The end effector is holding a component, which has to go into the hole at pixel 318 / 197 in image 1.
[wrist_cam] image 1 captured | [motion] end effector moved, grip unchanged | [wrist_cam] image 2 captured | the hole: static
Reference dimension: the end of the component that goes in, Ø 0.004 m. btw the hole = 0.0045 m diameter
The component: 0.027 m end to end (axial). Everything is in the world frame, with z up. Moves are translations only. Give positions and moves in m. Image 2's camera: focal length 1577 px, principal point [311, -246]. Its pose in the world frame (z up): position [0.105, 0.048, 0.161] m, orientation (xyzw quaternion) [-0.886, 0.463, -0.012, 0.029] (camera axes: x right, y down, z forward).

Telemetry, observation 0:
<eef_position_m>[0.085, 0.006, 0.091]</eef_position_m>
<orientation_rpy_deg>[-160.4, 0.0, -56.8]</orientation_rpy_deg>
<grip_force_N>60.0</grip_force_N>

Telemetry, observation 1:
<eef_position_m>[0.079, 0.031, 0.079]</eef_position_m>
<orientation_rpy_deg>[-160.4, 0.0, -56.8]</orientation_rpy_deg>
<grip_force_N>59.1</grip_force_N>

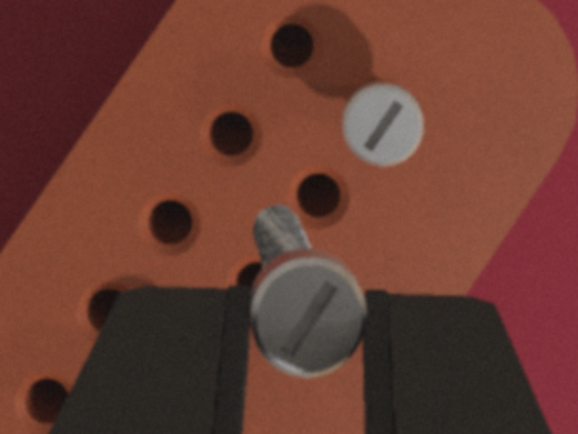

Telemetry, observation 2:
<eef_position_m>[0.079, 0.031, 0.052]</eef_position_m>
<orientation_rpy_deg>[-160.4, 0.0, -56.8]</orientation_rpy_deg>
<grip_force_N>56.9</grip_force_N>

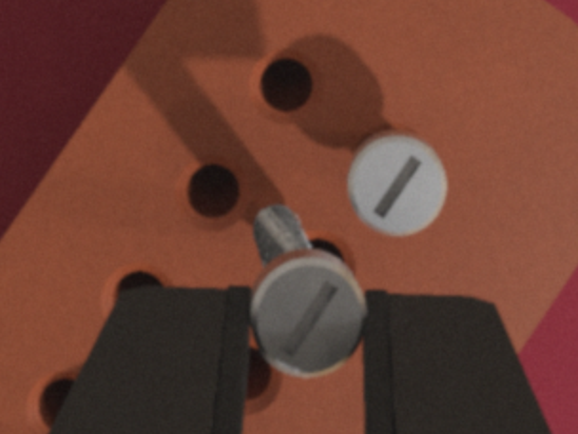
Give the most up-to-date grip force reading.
56.9 N
